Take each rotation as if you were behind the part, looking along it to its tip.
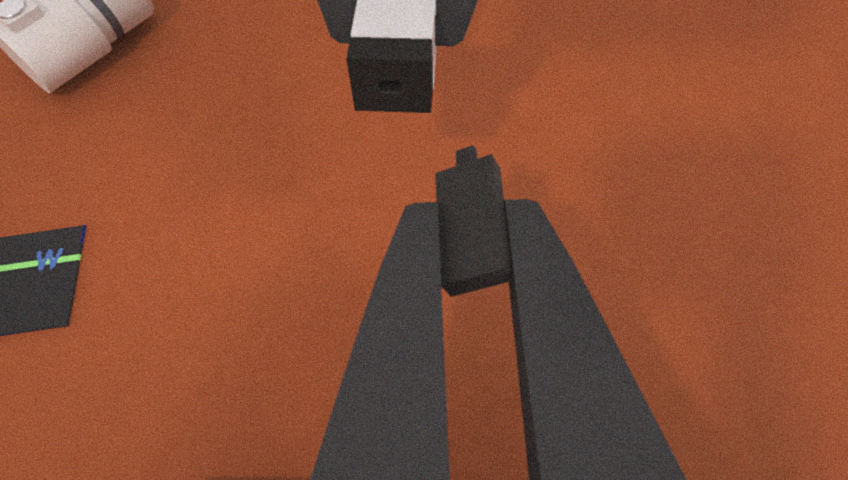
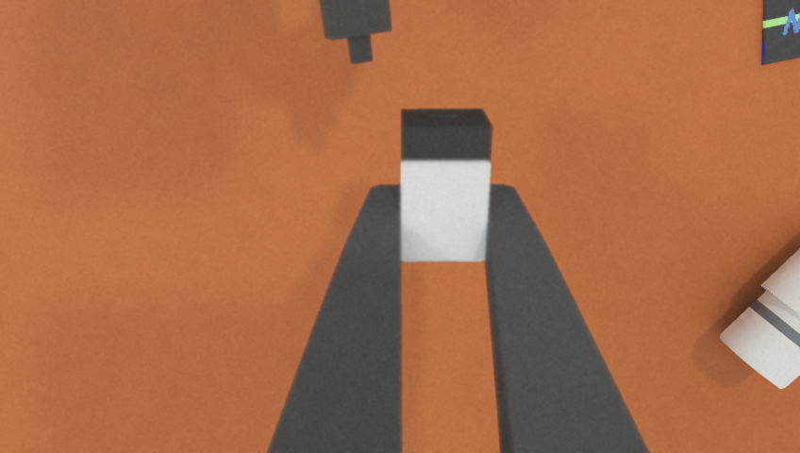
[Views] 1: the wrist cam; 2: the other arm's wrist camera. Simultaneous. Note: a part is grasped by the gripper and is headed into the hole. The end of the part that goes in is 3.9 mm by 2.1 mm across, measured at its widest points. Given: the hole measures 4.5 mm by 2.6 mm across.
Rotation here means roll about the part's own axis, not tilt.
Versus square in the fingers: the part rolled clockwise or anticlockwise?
Anticlockwise
